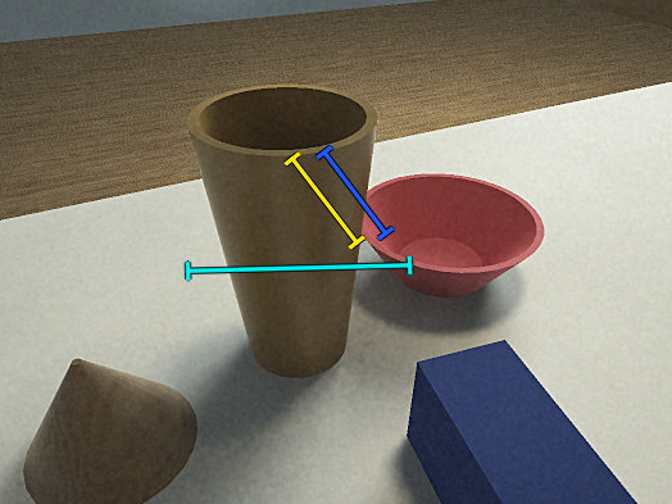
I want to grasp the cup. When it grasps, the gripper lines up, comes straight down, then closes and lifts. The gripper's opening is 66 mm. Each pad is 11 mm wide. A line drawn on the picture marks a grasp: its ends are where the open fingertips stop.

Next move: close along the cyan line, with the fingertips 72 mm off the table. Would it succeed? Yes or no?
No
